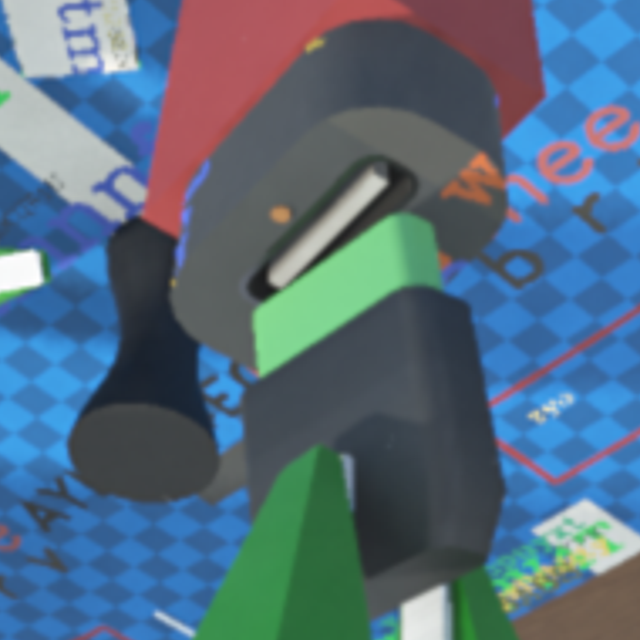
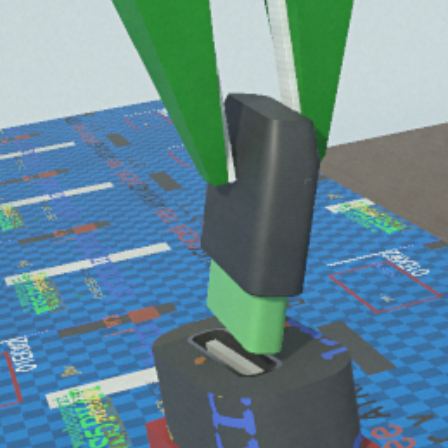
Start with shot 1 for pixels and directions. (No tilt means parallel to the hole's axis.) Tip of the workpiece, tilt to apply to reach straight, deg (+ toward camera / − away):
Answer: -13°
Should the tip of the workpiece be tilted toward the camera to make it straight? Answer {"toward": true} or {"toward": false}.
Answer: {"toward": false}
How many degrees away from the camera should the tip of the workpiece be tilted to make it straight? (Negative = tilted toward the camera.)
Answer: 13°
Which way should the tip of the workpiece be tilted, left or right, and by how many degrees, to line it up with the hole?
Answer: Right, 8 degrees
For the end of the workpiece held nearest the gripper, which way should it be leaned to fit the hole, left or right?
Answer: left
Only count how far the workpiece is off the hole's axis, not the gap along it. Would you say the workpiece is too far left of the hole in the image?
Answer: No
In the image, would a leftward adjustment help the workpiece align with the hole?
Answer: Yes
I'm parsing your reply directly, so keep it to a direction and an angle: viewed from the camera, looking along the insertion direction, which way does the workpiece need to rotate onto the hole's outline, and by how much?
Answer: counterclockwise 6°
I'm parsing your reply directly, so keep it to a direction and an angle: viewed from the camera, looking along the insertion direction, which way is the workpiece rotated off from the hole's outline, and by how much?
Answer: clockwise 6°
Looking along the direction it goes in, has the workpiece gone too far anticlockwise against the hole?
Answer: No
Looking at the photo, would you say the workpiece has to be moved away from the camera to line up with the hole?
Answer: No
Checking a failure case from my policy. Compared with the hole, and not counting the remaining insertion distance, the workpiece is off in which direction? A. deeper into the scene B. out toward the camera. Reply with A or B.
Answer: A
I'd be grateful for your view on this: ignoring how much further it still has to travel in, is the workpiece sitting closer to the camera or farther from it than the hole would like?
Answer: farther
